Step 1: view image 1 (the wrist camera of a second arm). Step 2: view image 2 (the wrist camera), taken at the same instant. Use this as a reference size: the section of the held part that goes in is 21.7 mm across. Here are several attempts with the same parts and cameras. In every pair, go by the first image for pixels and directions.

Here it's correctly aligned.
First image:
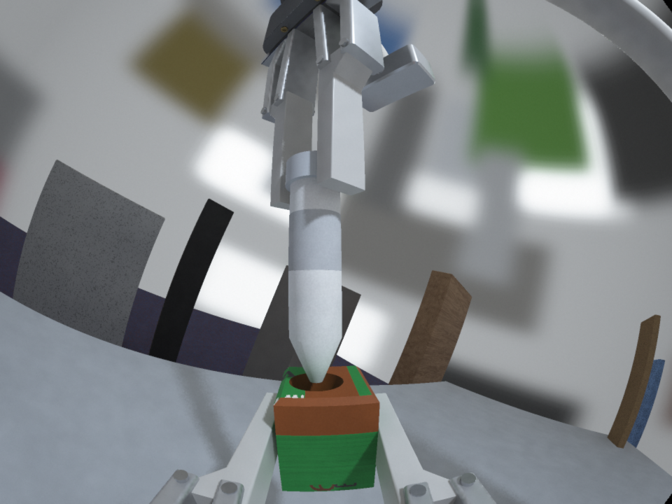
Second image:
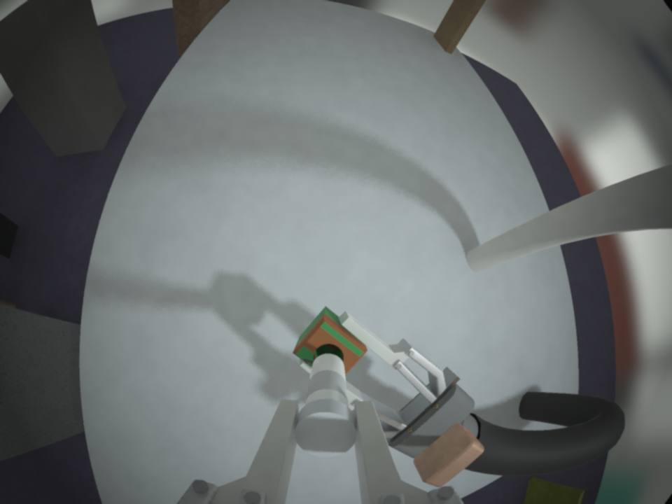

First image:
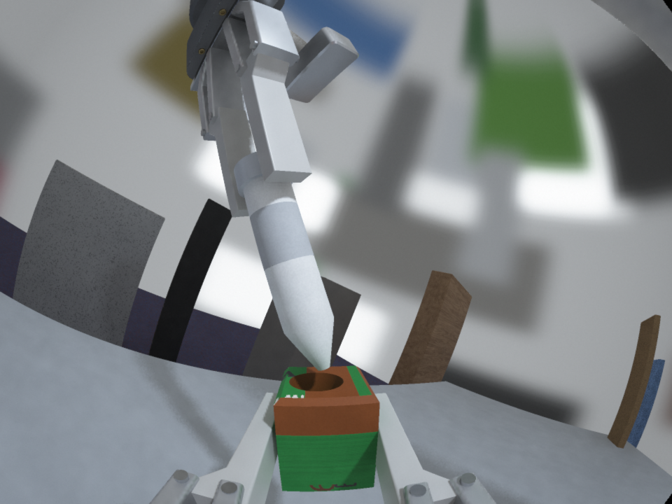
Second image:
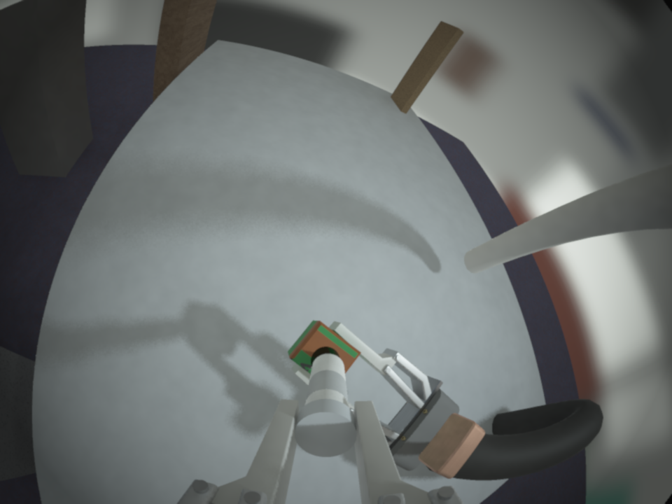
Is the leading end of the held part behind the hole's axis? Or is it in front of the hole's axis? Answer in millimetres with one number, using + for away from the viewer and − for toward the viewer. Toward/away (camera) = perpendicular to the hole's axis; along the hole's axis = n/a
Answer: 1
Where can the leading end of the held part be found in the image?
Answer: [323, 367]
